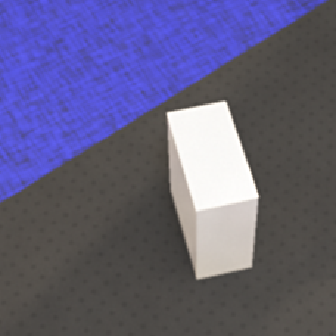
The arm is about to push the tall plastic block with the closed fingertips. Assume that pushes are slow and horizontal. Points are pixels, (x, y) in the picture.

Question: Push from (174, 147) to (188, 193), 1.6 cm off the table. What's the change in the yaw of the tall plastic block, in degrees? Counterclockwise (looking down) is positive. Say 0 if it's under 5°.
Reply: 11
